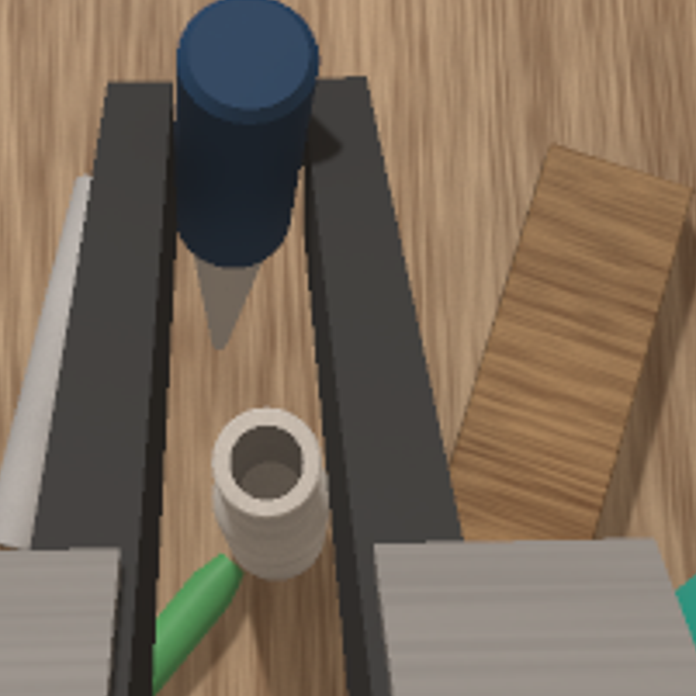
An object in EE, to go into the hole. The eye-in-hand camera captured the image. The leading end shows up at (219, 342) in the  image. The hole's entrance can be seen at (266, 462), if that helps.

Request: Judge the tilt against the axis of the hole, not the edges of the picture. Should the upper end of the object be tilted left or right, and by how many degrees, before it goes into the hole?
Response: Left, 4 degrees
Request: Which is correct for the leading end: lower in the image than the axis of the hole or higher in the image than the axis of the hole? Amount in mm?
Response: 11.8 mm higher
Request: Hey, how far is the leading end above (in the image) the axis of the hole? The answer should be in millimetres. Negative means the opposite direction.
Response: 11.8
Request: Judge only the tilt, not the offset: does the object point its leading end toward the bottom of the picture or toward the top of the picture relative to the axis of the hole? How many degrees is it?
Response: 7° down
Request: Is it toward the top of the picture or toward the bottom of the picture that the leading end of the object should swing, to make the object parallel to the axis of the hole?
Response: up
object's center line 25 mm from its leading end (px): (225, 283)
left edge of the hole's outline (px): (229, 462)
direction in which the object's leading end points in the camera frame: [-0.03, 0.40, 0.92]
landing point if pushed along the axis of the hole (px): (228, 383)
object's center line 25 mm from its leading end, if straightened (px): (210, 306)
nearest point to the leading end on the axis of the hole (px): (262, 431)
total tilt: 8°
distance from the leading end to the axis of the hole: 13.1 mm
